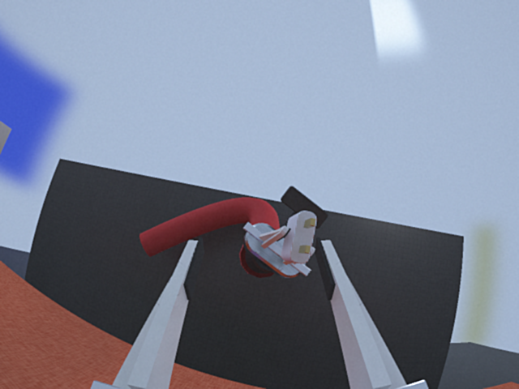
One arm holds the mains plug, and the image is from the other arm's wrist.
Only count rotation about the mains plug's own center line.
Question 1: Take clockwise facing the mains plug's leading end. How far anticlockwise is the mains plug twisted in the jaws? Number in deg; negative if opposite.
25
